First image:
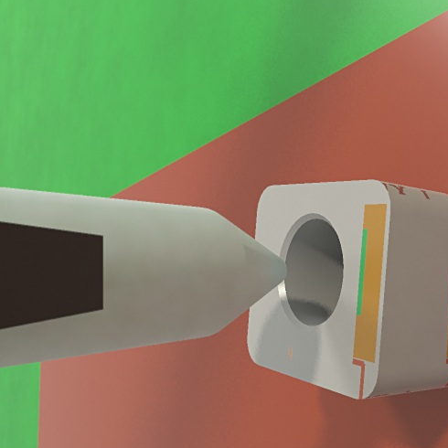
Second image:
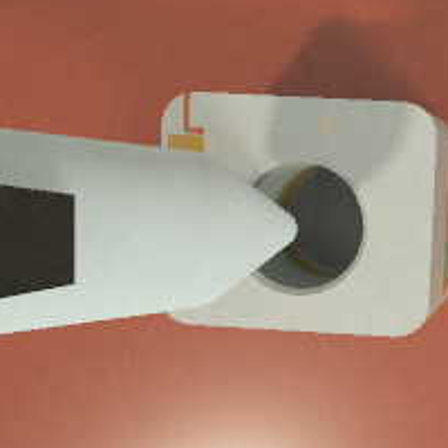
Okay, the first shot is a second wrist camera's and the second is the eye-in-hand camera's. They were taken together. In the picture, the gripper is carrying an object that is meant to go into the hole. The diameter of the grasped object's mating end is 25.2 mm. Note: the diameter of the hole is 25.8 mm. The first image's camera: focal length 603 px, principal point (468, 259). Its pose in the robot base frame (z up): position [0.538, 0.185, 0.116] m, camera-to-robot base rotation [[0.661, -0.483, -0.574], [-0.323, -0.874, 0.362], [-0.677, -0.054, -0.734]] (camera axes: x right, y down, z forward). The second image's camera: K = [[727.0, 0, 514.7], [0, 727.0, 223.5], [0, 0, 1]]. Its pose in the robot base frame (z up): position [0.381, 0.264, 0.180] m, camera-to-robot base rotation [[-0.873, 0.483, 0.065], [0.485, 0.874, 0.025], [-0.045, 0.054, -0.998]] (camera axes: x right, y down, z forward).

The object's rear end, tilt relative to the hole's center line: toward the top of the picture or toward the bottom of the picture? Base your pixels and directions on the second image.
up

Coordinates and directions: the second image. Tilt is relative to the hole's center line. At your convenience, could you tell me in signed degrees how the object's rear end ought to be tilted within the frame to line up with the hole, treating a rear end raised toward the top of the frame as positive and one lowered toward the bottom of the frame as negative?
-6°

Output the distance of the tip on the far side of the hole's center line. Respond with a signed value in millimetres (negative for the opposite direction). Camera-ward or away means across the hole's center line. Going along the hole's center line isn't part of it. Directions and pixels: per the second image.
0.0

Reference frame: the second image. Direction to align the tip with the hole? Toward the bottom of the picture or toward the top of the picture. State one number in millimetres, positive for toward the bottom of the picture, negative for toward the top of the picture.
0.0

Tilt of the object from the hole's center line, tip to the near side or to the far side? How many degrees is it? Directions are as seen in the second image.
19 degrees to the near side

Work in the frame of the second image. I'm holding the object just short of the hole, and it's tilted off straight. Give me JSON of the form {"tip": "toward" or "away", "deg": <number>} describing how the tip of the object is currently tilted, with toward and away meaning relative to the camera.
{"tip": "toward", "deg": 19}
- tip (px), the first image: (275, 270)
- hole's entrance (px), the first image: (308, 271)
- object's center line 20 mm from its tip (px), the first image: (207, 272)
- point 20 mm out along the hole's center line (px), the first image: (227, 268)
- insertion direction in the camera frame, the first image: [0.68, 0.05, 0.73]
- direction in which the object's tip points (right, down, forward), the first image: [0.38, 0.00, 0.92]
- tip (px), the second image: (283, 228)
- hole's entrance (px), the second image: (298, 225)
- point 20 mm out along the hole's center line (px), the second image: (259, 232)
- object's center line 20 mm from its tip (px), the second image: (200, 229)
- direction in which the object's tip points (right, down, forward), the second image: [0.38, 0.00, 0.92]
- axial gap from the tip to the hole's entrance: 8.5 mm
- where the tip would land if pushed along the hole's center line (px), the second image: (298, 225)
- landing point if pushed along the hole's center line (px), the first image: (308, 271)
